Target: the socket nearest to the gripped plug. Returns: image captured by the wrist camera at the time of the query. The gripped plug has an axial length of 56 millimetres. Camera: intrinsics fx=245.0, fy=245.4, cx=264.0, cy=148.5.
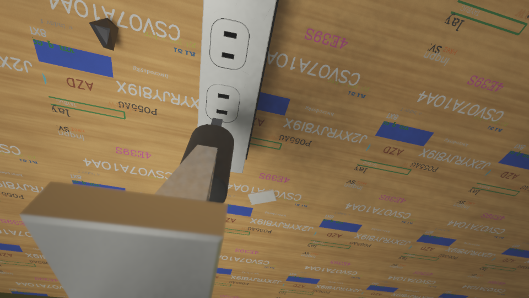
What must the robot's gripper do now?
Move the gripped plug 3 mm toward the viewer. Then push it straight in.
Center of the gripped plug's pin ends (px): [216, 127]
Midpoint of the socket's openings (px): [222, 104]
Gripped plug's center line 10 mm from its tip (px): [214, 136]
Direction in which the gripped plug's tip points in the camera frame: [-0.02, -0.61, 0.80]
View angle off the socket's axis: 27°
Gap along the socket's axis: 27 mm
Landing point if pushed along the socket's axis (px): [221, 108]
